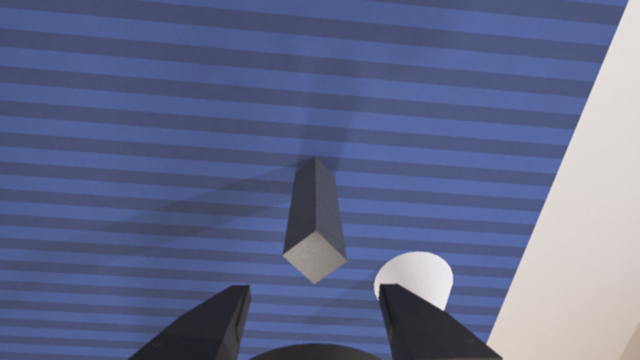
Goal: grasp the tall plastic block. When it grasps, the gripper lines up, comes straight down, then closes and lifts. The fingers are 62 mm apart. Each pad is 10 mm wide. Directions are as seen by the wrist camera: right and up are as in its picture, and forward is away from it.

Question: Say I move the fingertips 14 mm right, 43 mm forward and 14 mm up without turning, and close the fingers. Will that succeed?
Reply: No.
